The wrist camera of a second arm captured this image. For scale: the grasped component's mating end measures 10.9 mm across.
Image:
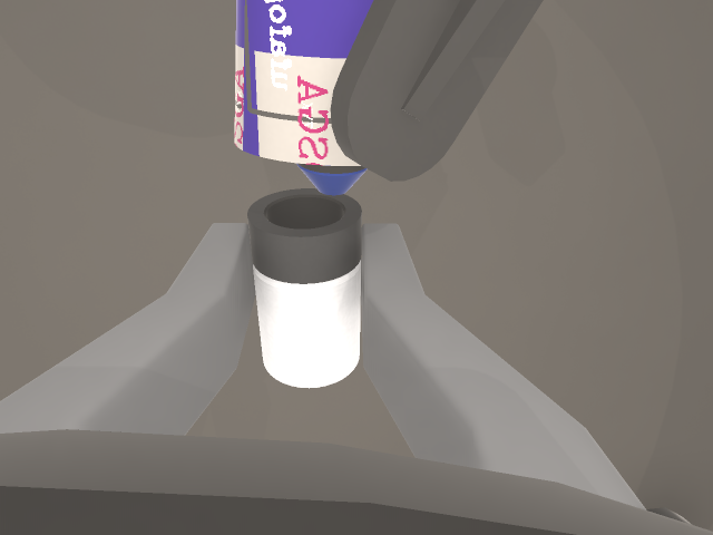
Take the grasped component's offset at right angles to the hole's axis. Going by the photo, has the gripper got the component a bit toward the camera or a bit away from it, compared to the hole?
A bit toward the camera, 3.3 mm.
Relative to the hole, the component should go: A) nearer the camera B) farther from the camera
B
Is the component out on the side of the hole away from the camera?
No
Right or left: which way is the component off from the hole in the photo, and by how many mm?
Right, 4.5 mm
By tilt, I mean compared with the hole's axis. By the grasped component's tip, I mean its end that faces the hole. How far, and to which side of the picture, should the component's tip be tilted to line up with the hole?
2° to the right
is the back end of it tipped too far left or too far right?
right
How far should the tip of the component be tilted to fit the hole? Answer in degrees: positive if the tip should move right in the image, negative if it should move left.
+2°
